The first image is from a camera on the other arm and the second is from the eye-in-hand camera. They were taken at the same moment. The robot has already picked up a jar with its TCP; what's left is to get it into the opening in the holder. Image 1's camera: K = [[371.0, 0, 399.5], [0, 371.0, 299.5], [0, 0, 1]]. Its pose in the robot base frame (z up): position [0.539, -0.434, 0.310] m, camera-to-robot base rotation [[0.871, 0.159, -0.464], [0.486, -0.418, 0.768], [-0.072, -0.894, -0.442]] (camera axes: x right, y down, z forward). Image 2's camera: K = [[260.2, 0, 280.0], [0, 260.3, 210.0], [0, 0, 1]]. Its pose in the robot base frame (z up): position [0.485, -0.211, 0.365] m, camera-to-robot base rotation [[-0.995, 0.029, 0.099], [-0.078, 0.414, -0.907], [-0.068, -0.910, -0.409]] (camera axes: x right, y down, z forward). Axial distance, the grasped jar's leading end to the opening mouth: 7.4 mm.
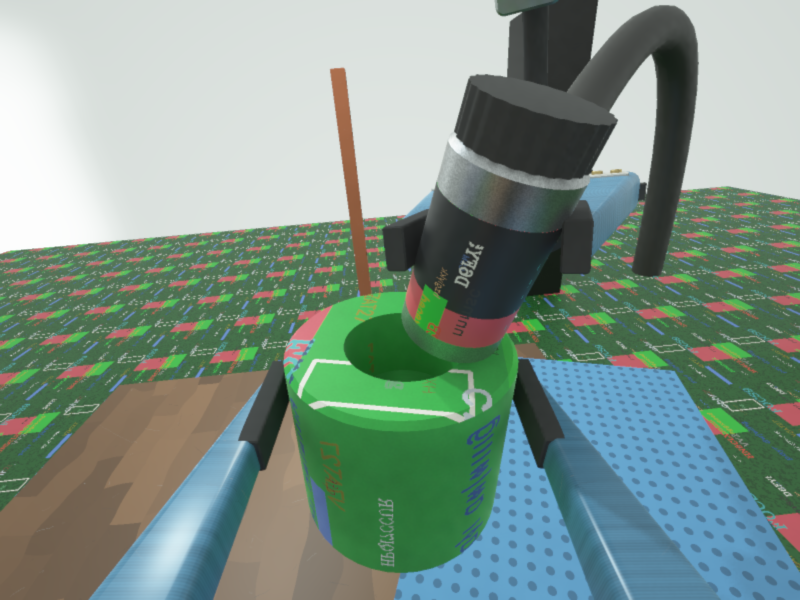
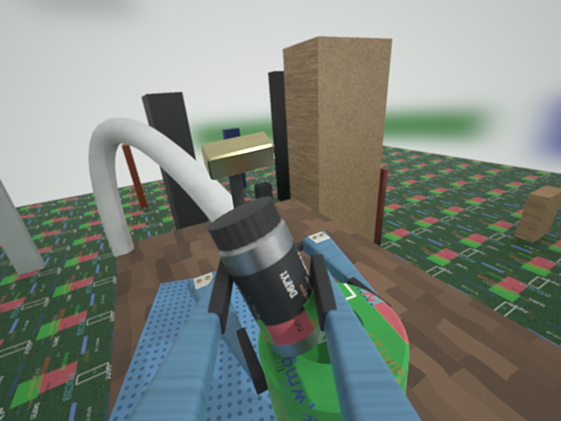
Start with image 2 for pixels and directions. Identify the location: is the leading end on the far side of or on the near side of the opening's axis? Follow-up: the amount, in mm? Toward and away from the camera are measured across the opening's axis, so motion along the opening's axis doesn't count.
7.0 mm to the near side

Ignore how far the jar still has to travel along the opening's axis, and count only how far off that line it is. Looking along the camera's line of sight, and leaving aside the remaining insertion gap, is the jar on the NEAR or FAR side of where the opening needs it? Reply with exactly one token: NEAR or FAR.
NEAR

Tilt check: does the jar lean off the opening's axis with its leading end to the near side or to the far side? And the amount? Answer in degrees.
8.5° to the near side

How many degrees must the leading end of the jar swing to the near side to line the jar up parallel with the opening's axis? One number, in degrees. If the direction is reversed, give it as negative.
-8.5

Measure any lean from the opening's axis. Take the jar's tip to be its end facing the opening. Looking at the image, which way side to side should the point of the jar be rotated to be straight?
Left

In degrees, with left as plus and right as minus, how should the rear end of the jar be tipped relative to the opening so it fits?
-16.0°
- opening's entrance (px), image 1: (404, 342)
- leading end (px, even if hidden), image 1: (449, 326)
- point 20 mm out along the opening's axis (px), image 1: (404, 296)
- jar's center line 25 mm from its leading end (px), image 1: (470, 275)
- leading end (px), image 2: (299, 331)
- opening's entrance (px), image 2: (325, 327)
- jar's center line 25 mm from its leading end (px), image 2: (282, 297)
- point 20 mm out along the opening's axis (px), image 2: (322, 303)
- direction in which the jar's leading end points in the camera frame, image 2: [0.40, 0.88, 0.25]
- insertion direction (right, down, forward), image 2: [0.14, 0.90, 0.42]
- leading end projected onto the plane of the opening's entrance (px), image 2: (300, 339)
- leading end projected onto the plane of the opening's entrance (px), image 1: (448, 342)
